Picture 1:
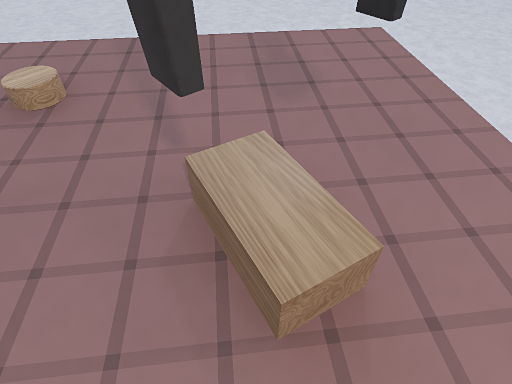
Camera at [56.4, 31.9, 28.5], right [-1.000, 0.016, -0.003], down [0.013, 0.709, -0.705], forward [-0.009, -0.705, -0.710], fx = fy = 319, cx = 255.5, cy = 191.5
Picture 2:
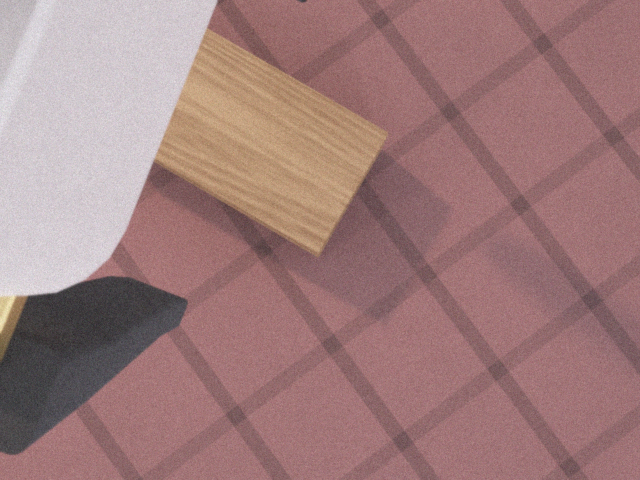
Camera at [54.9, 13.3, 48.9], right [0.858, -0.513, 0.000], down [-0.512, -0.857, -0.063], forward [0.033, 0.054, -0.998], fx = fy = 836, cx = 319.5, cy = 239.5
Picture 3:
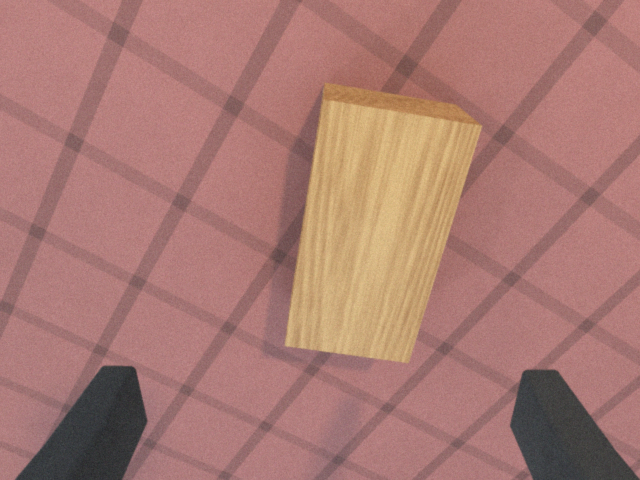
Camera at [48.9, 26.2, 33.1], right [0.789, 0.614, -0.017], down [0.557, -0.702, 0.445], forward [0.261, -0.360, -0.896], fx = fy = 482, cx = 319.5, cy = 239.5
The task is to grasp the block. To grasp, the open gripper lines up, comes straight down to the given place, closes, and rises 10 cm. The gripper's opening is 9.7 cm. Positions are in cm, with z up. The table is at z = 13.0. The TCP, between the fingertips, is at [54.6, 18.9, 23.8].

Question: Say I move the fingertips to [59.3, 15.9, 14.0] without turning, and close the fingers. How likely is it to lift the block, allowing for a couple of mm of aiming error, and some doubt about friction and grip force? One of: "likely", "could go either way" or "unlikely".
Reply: could go either way

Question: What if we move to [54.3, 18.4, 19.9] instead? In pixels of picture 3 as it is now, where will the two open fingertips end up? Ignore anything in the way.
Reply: [165, 316] and [456, 319]

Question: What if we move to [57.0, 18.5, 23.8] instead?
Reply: [211, 445] and [564, 449]

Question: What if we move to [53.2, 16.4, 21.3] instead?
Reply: [90, 365] and [396, 368]

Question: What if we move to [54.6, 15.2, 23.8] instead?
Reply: [80, 471] and [417, 475]
